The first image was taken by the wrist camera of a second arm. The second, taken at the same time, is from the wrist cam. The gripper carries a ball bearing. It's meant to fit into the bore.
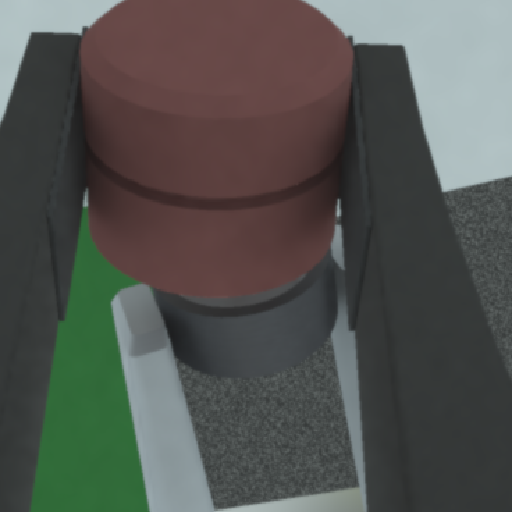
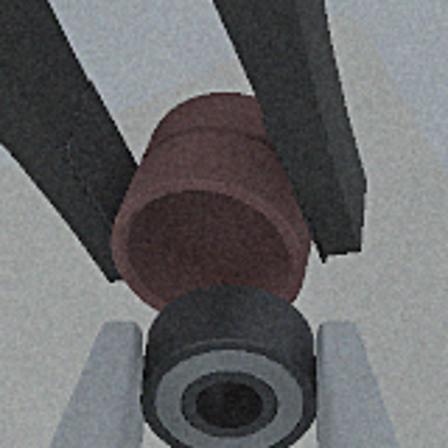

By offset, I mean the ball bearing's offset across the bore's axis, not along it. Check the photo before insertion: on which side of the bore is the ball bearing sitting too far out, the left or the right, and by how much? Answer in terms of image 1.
The right, 3.4 mm

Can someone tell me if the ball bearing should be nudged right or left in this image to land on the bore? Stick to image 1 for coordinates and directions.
It should be nudged left.

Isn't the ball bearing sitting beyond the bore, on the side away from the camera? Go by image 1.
Yes

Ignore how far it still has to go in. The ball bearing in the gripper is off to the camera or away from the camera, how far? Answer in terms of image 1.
Away from the camera, 7.5 mm.

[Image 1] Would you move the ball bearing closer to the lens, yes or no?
Yes

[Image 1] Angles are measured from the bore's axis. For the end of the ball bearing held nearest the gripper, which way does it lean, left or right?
right

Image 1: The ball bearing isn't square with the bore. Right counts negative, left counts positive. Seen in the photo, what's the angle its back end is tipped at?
-10.0°

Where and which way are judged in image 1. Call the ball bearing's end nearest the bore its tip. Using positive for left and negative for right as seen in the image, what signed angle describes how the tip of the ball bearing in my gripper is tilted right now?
10.0°
